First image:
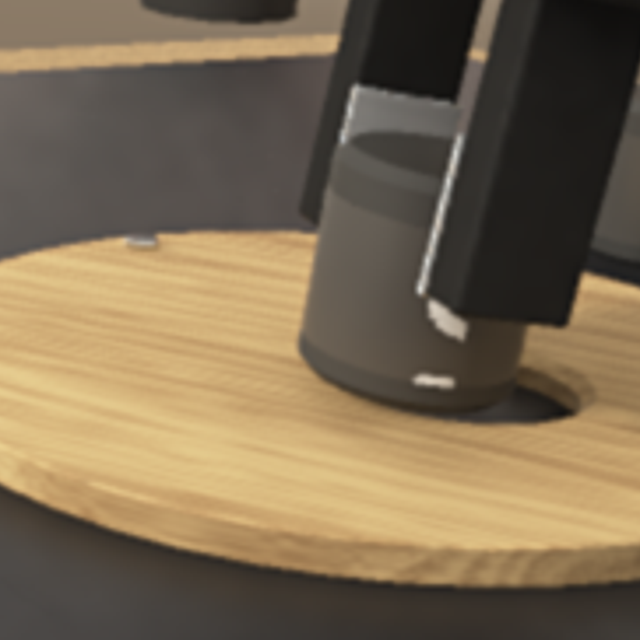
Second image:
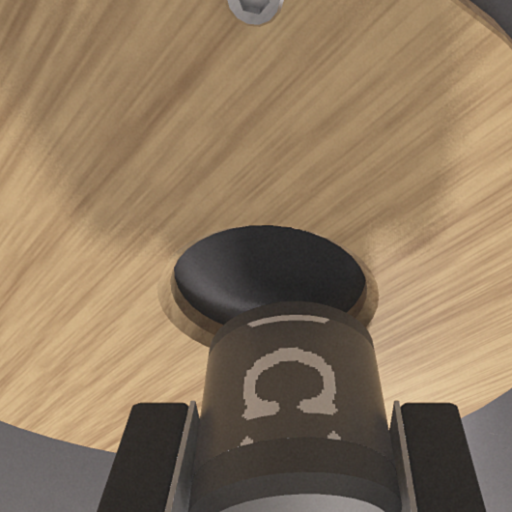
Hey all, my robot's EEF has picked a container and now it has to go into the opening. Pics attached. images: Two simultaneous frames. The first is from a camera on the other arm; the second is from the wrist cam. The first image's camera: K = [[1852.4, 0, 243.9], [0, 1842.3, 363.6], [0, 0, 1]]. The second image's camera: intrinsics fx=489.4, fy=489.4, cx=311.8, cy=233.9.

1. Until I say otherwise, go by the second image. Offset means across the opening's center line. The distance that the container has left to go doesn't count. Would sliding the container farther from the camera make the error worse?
Yes
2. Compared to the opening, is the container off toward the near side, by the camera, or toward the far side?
Toward the far side, 12.1 mm.
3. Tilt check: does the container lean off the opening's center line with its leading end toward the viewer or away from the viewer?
away
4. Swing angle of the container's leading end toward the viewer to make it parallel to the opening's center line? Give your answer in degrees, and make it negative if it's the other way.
5
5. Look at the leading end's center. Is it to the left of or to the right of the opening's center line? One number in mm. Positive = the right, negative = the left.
4.9
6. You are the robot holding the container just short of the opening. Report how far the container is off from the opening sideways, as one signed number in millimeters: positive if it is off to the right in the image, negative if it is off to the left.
+4.9 mm
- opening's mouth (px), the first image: (461, 377)
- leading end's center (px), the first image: (402, 376)
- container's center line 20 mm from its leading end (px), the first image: (429, 251)
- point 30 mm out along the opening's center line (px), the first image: (485, 190)
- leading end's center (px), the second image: (292, 348)
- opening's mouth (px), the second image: (269, 303)
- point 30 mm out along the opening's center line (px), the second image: (257, 468)
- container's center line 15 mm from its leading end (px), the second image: (293, 416)
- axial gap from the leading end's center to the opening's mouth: 2.2 mm
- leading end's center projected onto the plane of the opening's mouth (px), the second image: (292, 339)
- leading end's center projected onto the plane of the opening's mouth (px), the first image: (400, 390)
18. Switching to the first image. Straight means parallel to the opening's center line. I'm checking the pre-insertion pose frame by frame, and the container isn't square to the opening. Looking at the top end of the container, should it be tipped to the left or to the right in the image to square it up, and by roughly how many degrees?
To the left, about 5°
